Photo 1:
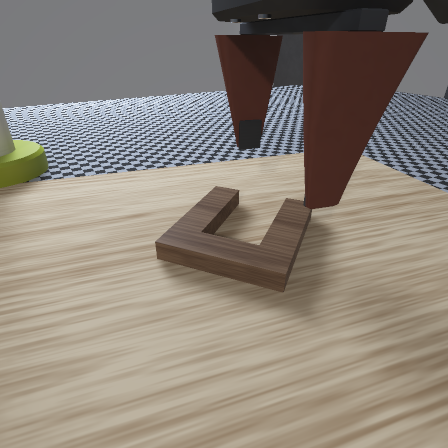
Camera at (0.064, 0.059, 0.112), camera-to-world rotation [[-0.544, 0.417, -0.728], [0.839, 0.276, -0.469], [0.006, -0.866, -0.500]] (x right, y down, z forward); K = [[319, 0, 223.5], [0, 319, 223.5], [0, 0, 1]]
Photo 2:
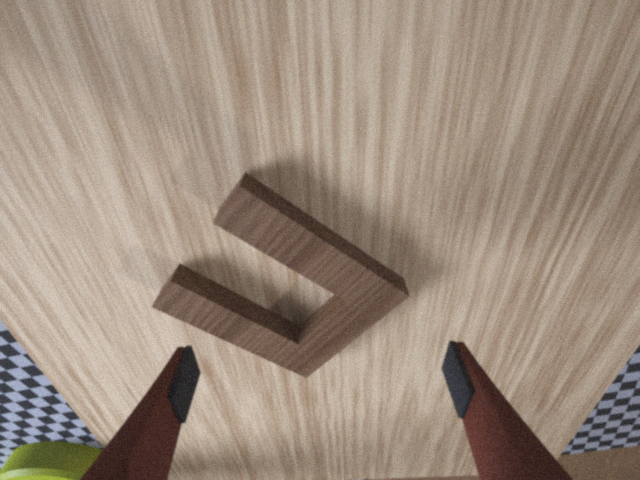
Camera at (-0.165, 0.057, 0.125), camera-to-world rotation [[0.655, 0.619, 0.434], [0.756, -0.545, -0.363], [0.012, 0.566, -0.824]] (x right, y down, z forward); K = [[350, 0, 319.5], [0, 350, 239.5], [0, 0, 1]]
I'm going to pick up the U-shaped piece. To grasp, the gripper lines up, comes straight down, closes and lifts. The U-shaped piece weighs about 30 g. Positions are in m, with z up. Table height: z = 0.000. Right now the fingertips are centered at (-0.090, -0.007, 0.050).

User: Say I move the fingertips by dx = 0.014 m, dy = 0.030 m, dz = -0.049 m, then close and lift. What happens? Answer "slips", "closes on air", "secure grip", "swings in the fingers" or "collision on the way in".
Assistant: collision on the way in

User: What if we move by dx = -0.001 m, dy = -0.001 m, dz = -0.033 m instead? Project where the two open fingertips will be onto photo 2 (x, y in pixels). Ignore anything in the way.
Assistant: (216, 291) and (417, 287)
